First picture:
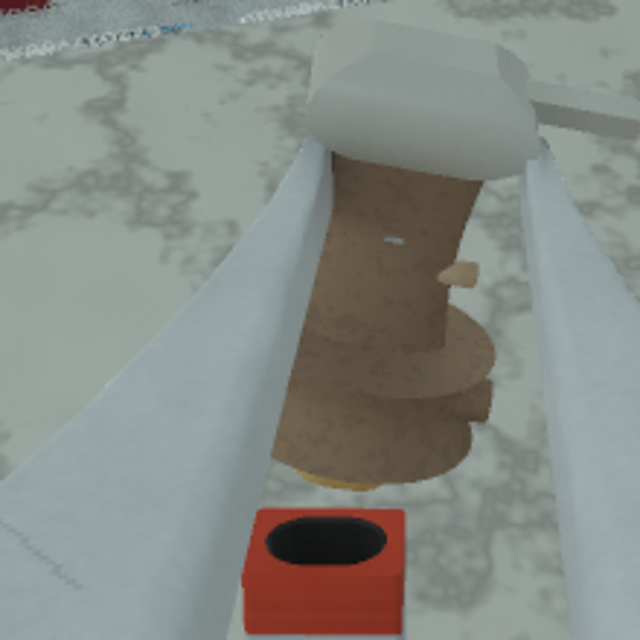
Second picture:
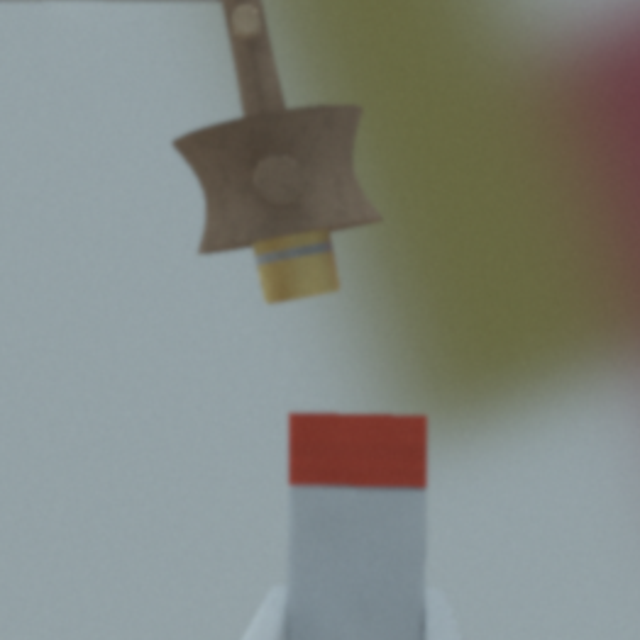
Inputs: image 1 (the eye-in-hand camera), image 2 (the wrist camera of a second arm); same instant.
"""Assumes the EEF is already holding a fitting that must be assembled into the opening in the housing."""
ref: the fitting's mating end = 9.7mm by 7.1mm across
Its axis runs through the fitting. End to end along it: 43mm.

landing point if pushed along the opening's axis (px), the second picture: (302, 418)
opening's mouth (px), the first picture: (326, 540)
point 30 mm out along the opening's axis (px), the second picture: (364, 96)
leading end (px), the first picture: (340, 464)
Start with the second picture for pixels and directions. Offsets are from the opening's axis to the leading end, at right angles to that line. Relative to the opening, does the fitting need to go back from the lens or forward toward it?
Back from the lens, 2 mm.
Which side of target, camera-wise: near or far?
Near.
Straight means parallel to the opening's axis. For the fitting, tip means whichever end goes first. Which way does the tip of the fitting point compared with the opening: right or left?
Right
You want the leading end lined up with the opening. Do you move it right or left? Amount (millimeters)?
right, 5 mm
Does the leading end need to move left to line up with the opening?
no
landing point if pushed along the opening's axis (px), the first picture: (342, 570)
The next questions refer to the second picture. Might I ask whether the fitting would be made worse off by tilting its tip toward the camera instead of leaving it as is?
No
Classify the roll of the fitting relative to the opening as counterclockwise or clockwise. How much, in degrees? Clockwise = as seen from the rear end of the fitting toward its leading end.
counterclockwise, 3°
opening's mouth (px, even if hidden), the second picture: (359, 421)
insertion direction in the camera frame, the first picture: [-0.01, 0.95, 0.31]
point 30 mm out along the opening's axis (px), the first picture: (320, 249)
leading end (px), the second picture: (303, 297)
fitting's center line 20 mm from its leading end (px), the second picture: (255, 67)
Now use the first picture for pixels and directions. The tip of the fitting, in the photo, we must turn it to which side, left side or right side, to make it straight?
right
